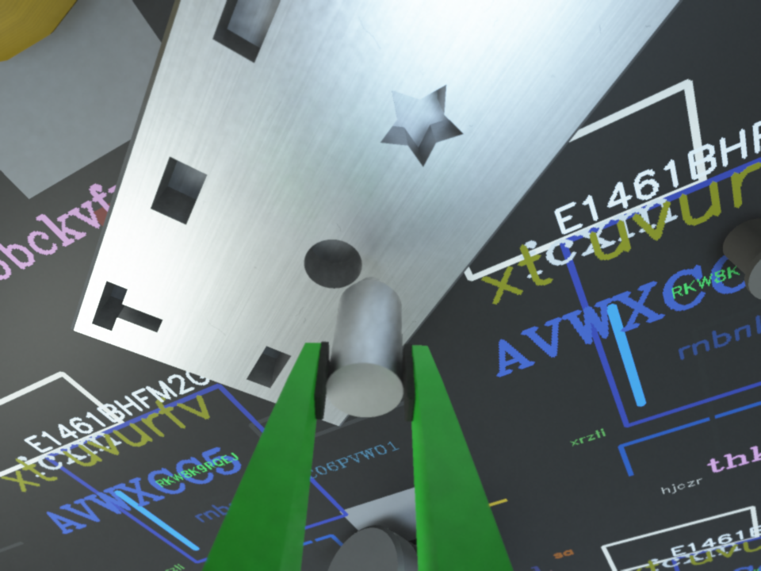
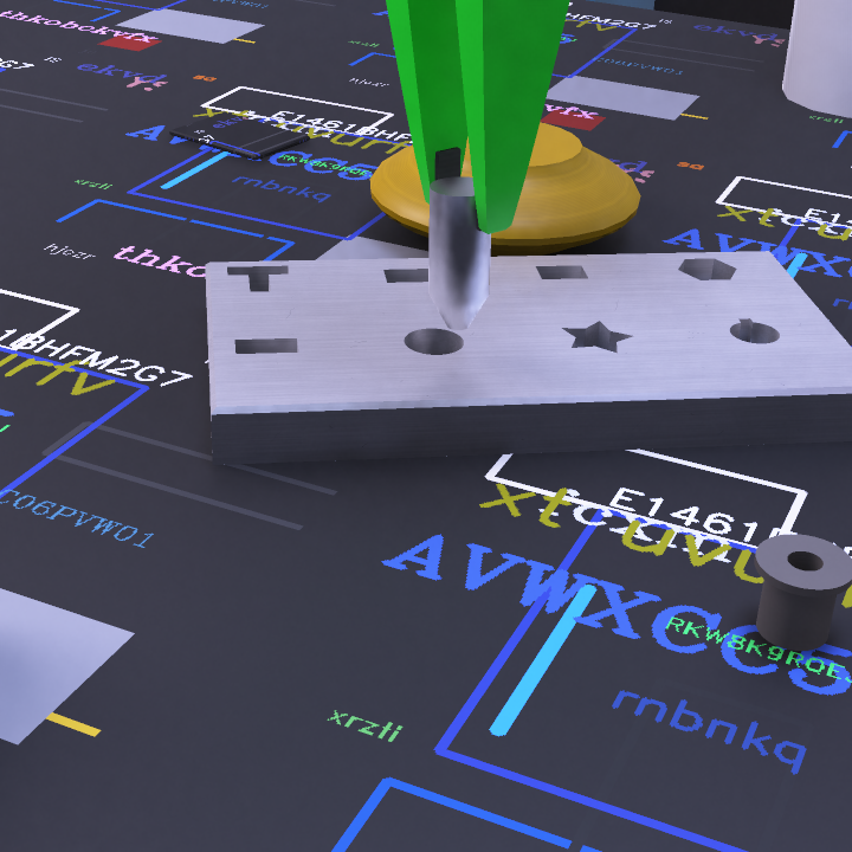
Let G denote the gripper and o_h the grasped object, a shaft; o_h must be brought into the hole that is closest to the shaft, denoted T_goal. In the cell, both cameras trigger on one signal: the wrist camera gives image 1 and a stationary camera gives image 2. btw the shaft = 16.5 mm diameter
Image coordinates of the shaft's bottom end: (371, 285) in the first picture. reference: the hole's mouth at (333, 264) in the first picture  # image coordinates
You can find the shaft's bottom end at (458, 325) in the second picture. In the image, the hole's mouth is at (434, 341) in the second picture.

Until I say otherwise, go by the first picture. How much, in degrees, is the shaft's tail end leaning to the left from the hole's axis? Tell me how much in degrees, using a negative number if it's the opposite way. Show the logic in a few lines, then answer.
Tip at (371, 285)
30 mm back along its center line: (366, 359)
If it were straight, that would be at (372, 360)
The difference has a component of 6.2 px to the left
At about 4.35 px/mm, that's 6.2 / 4.35 = 1.4 mm
Its tail end leans asin(1.4 / 30) = 3° that way, so its tip points to the right
Answer: 3

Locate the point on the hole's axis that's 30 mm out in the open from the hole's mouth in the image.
(326, 330)

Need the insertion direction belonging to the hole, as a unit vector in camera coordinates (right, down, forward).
[-0.02, -0.57, 0.82]

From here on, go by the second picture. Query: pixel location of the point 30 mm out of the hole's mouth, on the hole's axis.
(438, 242)

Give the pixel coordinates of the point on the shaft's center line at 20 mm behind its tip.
(459, 257)

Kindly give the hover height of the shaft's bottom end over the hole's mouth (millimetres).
9.5

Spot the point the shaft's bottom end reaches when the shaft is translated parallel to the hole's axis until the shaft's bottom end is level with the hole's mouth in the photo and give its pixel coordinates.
(456, 357)

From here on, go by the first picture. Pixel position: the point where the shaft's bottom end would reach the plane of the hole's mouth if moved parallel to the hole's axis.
(371, 267)

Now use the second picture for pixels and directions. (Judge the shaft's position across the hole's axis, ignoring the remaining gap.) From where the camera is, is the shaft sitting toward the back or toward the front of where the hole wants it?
front

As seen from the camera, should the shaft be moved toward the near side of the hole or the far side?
far

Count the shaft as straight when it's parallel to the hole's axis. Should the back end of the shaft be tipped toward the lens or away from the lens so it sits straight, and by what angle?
Toward the lens, 2°

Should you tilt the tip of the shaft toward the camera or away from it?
away
